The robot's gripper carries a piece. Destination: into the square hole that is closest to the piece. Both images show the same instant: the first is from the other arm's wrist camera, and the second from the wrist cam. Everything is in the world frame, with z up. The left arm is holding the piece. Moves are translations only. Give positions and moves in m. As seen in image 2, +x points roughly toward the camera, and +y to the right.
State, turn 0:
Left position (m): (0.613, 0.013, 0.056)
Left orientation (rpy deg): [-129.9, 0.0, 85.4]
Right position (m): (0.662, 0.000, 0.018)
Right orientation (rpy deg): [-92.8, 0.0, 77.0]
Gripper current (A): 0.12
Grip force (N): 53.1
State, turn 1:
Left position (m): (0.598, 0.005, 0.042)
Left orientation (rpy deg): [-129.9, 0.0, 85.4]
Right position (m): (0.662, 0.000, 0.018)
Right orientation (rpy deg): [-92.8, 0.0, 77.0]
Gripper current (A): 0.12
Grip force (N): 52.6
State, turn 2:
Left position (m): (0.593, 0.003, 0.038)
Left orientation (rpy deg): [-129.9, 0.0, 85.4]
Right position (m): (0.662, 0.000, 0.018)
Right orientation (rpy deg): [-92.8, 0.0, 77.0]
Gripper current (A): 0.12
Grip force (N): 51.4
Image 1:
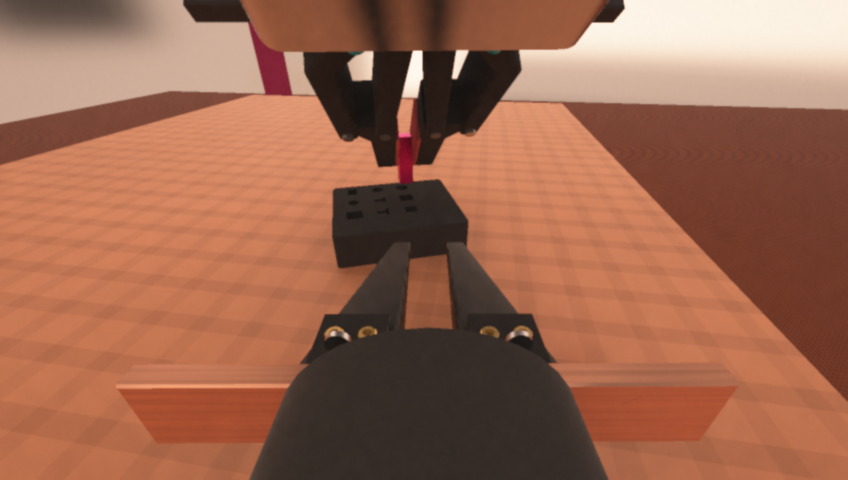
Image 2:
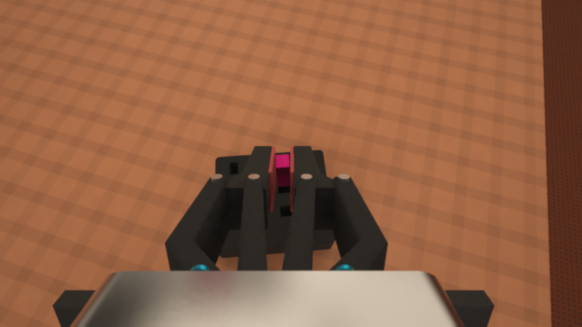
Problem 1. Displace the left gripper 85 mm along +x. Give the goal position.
(0.678, 0.003, 0.038)
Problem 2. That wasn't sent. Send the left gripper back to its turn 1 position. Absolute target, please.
(0.598, 0.005, 0.042)
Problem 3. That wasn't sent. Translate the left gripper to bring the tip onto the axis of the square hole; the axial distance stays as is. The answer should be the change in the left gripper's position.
(0.000, 0.000, 0.000)
